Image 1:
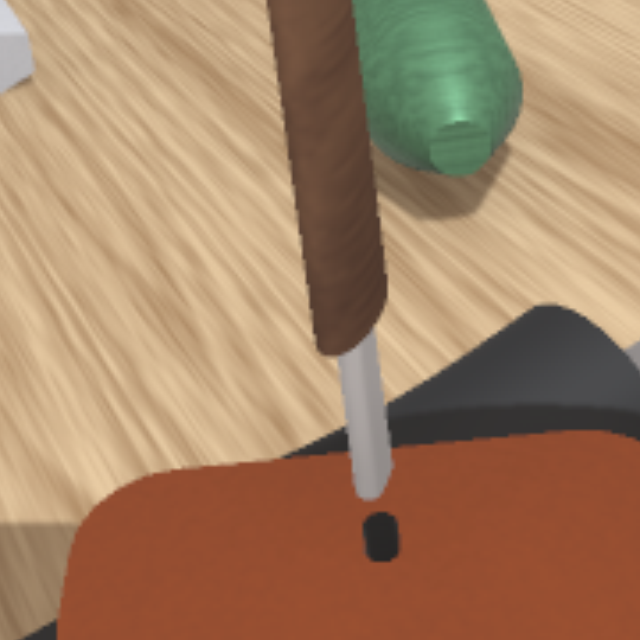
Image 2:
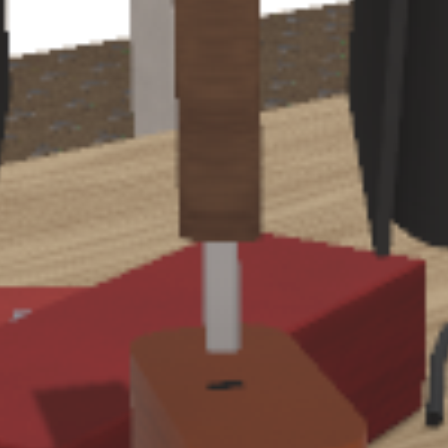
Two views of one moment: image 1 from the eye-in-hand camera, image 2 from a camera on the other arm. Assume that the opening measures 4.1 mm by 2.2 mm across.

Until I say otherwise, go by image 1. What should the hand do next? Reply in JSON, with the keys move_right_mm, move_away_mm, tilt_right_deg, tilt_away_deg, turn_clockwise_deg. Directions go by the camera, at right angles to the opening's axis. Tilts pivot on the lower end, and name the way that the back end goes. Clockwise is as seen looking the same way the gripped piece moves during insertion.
{"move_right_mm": 0.0, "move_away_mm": -0.3, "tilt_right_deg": 0, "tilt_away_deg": 0, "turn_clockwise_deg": -21}
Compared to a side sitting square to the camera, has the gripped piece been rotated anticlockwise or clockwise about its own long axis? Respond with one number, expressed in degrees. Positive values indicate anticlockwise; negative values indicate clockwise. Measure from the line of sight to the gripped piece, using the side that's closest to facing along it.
-23
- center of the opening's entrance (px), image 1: (381,536)
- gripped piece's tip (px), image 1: (374,479)
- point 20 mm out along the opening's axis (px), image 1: (343,255)
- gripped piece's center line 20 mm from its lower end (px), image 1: (336,192)
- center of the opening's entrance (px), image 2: (225,385)
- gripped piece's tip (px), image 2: (222,349)
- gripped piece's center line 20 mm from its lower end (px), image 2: (219,161)
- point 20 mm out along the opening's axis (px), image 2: (222,200)
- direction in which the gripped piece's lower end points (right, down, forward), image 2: [0.02, 0.96, 0.29]
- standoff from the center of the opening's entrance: 4.0 mm
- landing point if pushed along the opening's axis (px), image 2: (223,385)
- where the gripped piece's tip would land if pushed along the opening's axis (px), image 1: (381,533)
